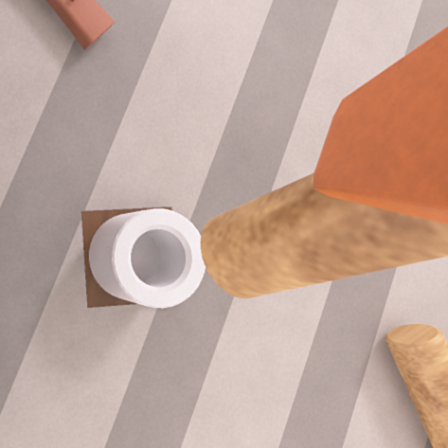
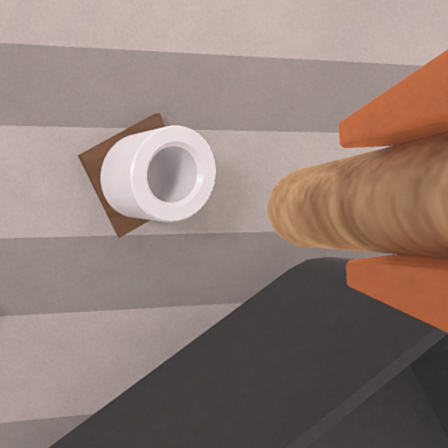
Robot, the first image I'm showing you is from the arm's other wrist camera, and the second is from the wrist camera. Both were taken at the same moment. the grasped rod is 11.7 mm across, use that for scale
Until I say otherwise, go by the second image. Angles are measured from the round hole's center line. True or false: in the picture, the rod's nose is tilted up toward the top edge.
False
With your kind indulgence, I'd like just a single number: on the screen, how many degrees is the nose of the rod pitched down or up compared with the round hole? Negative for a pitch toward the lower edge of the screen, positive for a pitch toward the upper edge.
-5.2°
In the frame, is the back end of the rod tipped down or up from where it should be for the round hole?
up
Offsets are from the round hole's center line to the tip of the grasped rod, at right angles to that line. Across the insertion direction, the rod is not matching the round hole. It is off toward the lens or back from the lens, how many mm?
Back from the lens, 1 mm.
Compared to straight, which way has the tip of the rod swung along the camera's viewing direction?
Away from the camera
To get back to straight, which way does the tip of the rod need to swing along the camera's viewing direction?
Toward the camera
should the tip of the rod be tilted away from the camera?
no
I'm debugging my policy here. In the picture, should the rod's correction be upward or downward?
Upward
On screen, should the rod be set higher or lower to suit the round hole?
higher
